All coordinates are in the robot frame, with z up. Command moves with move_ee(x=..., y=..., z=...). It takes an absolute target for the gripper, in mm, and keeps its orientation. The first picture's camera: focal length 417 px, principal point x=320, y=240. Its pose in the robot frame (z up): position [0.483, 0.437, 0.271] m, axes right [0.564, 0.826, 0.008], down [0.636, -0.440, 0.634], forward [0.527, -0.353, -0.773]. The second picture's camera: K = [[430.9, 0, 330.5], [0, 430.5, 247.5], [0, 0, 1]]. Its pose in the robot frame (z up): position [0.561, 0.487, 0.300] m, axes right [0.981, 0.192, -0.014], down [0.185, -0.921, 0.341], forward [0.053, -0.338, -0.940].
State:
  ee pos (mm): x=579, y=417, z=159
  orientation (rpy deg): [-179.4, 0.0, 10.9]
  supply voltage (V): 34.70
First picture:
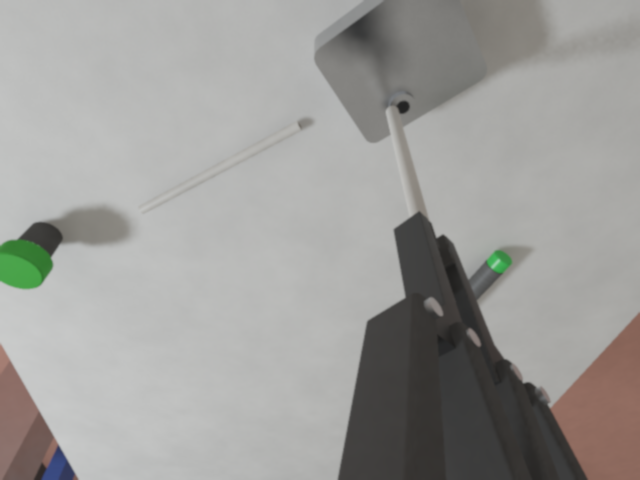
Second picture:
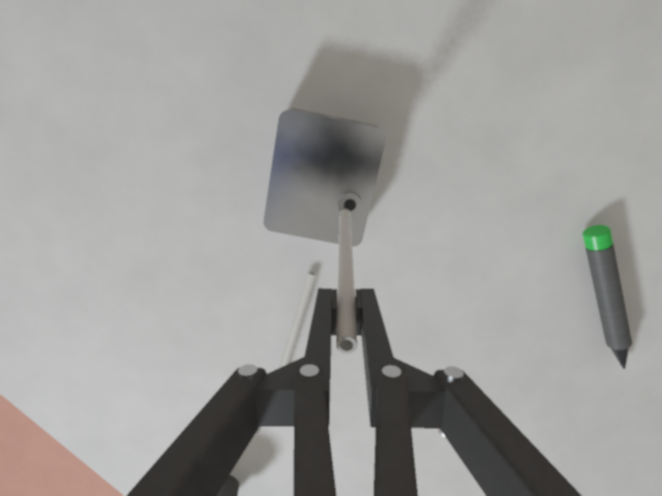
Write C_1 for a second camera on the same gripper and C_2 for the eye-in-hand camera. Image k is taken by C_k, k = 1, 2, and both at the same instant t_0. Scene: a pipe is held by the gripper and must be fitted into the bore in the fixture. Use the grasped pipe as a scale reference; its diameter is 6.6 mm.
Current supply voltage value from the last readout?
34.70 V
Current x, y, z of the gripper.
x=579, y=417, z=159
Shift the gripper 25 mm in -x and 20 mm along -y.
move_ee(x=554, y=397, z=159)
